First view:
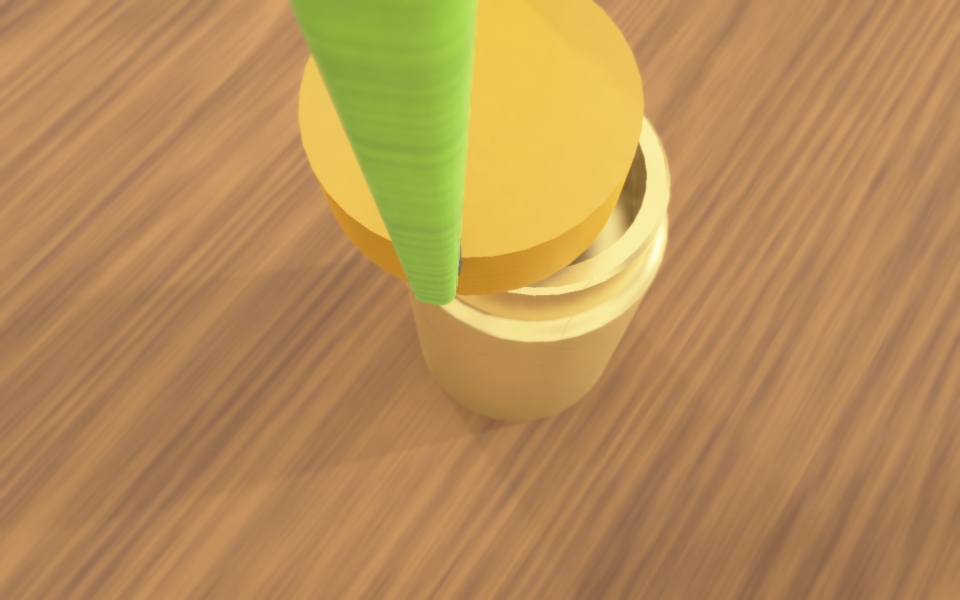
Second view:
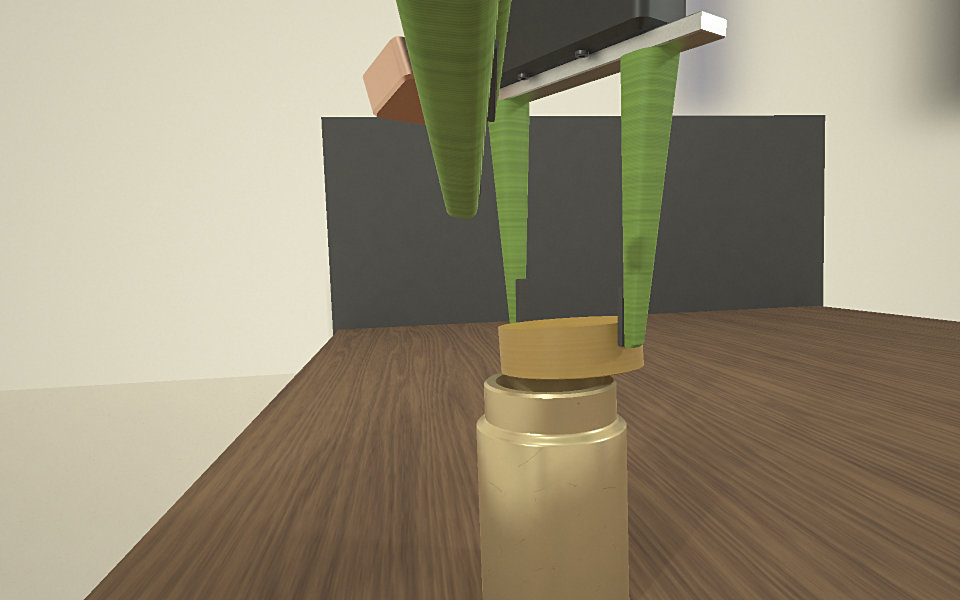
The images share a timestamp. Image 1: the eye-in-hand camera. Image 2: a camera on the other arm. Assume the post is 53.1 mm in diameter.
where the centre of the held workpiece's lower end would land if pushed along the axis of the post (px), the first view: (473, 162)
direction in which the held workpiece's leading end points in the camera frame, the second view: [0.07, 1.00, 0.02]

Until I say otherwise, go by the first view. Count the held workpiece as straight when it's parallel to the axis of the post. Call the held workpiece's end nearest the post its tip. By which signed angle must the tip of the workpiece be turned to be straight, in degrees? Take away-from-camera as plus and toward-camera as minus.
-4°

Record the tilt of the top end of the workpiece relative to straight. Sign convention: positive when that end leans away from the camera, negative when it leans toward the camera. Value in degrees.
-4°

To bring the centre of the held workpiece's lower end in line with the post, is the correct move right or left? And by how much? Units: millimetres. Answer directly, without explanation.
right, 12.6 mm

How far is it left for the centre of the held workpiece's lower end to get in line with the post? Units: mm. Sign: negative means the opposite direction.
-12.6
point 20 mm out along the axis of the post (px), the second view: (547, 330)
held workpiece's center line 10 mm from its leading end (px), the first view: (471, 125)
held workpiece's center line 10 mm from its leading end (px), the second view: (569, 343)

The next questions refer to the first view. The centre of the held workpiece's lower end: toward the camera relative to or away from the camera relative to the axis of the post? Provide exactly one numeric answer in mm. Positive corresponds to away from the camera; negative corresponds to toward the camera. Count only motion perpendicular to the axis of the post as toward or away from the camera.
+0.9

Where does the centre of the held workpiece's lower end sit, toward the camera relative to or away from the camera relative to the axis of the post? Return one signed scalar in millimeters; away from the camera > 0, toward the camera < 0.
+0.9
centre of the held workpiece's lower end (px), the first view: (473, 153)
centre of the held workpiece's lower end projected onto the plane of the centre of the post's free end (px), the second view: (571, 374)
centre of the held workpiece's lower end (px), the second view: (571, 367)
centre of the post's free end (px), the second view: (549, 379)
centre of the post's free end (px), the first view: (536, 169)
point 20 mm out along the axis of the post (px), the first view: (545, 106)
